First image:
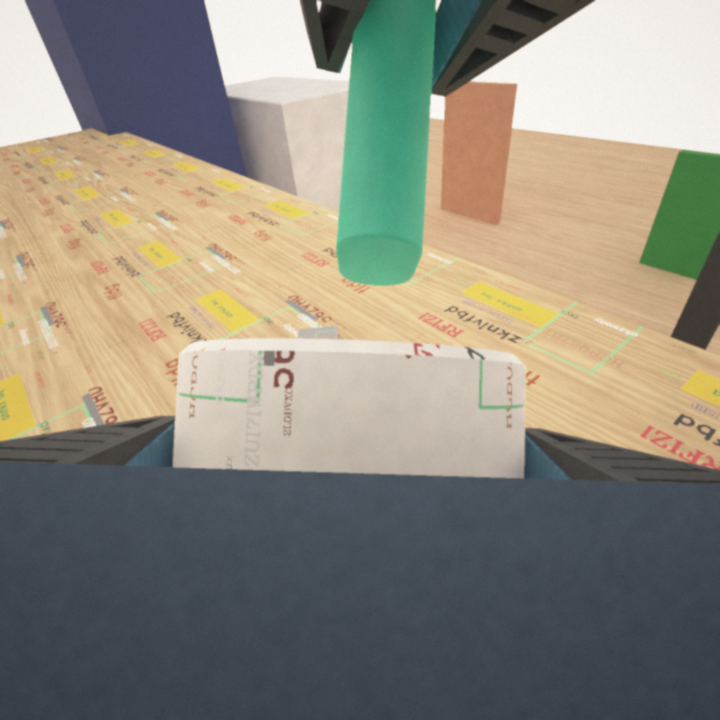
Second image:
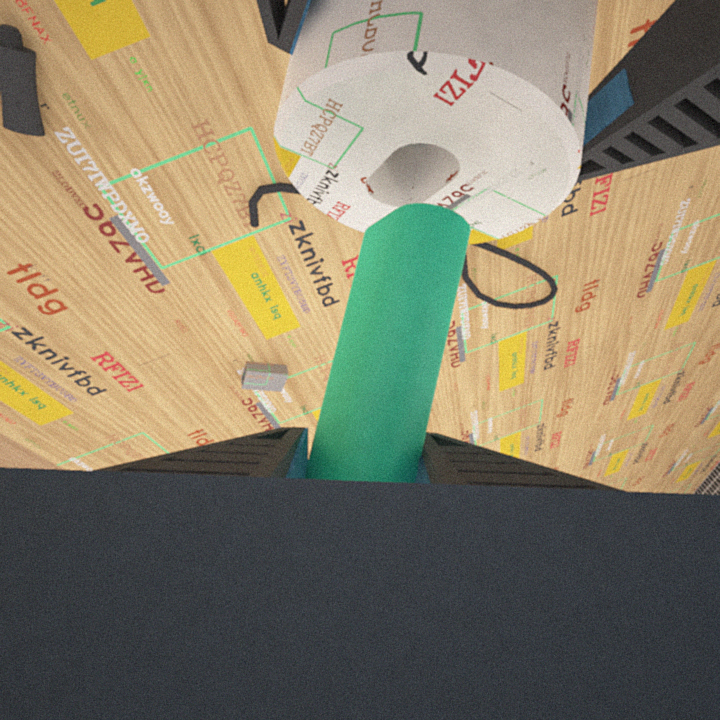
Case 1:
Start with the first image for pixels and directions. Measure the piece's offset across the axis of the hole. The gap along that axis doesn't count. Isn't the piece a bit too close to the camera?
Yes

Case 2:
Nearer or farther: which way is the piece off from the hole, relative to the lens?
Nearer

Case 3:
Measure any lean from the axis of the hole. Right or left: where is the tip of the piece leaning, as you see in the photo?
left

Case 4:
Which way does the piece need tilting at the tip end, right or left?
Right

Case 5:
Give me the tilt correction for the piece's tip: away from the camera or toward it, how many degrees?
Away from the camera, 4.0°

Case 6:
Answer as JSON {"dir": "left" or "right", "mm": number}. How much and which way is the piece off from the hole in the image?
{"dir": "right", "mm": 2}

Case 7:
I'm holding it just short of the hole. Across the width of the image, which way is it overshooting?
To the right.

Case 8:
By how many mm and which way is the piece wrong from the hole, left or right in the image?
2 mm right
